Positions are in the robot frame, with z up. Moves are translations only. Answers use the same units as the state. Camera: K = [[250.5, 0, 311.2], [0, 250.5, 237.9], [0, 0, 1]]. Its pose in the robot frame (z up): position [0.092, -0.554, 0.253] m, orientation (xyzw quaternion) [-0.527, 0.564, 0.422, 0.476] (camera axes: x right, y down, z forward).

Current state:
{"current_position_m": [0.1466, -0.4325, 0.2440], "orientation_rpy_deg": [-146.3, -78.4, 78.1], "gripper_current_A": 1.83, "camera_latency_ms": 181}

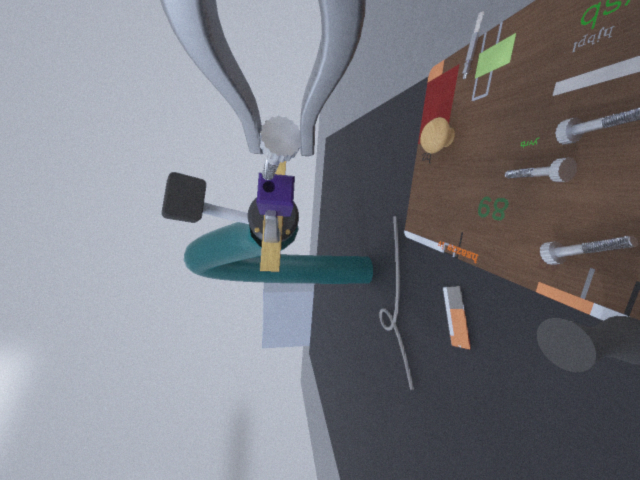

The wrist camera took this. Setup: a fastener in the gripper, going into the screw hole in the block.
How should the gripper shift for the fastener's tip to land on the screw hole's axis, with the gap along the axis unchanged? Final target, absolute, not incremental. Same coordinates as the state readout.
[0.1419, -0.4326, 0.2436]
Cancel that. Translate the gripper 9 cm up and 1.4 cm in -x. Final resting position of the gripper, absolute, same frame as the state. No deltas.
[0.1326, -0.4325, 0.3340]
